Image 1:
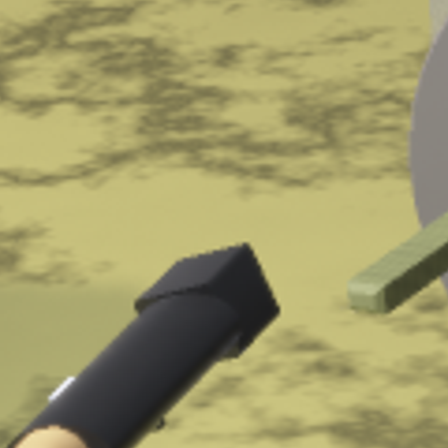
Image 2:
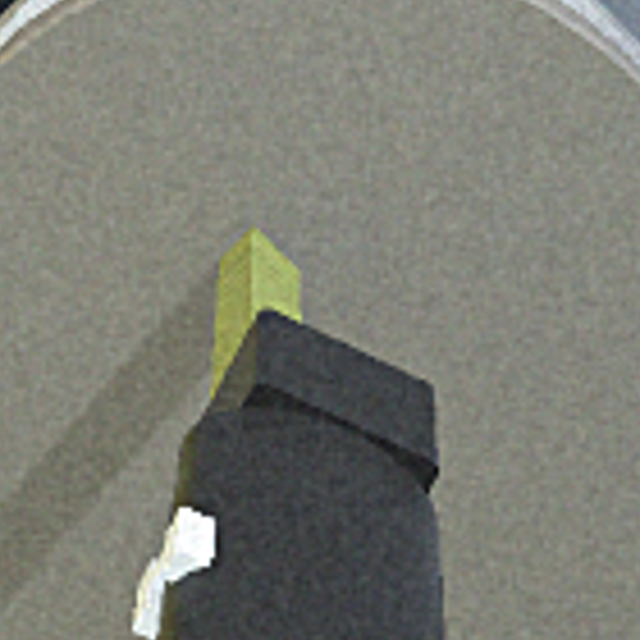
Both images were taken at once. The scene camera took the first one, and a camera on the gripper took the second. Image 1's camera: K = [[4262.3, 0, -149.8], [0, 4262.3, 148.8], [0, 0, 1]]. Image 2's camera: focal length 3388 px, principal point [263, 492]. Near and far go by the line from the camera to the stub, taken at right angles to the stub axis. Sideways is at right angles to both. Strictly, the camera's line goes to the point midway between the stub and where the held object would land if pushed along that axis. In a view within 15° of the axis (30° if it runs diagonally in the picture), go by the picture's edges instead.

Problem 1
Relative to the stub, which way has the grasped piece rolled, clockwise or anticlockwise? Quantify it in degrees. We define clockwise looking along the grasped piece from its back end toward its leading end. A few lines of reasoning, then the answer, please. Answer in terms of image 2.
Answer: Across its leading end, its midline runs from [223, 374] to [399, 456]
Matched to the stub, that would run from [241, 350] to [381, 479]
So it's rolled about 18° anticlockwise
Answer: 18° anticlockwise
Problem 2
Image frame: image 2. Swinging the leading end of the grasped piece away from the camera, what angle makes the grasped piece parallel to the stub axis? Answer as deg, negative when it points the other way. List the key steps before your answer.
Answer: If it were straight, the grasped piece would be seen about 16° from end-on
It's seen about 23° from end-on
Its back end leans 23 - 16 = 7° further from the camera, so its leading end points nearer to the camera
Answer: 7
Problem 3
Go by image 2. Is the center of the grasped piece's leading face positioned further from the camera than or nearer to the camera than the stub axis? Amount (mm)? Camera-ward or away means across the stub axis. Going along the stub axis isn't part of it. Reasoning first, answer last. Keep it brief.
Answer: Image 2: leading end at [312, 415], stub at [256, 471]
Image 1: leading end at [228, 286], stub at [362, 300]
Let g be the gap along the axis, d the offset away from image 2's camera, and s the offset to the right in image 2
s ≈ 3.6 mm
In image 2 it looks -3.4 mm out along the axis: 0.29 g + 0.96 d - 0.03 s = -3.4
In image 1 it looks 12.5 mm out along the axis: 0.59 g - 0.12 d - 0.8 s = 12.5
Solving: g = 23.9 mm, d = -10.6 mm
Answer: 10.6 mm nearer
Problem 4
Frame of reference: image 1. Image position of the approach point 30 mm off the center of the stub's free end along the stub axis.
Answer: [244, 383]
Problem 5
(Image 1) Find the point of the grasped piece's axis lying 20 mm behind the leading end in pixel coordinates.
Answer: [156, 359]
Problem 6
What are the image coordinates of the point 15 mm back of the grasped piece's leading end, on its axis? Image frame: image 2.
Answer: [308, 521]
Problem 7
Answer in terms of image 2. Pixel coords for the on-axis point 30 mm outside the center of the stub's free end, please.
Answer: [254, 618]
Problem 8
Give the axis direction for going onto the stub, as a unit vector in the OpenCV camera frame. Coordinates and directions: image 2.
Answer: [0.00, -0.29, 0.96]
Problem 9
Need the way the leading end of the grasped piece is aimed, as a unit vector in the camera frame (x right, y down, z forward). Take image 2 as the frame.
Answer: [0.03, -0.41, 0.91]
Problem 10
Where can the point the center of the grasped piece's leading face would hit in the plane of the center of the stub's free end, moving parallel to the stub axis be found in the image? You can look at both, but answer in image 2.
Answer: [308, 318]
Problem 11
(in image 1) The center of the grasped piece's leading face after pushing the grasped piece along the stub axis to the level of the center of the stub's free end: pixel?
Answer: [323, 224]
